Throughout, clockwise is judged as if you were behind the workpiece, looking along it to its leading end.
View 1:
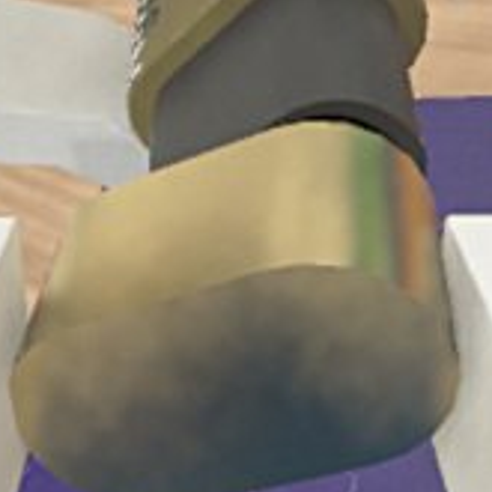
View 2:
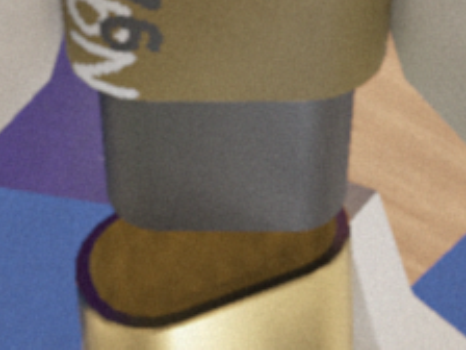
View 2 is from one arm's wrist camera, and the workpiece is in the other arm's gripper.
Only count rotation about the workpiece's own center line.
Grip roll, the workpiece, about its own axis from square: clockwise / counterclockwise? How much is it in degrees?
25° counterclockwise
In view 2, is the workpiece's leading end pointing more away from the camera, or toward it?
Toward
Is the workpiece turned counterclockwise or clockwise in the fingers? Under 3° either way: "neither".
Counterclockwise
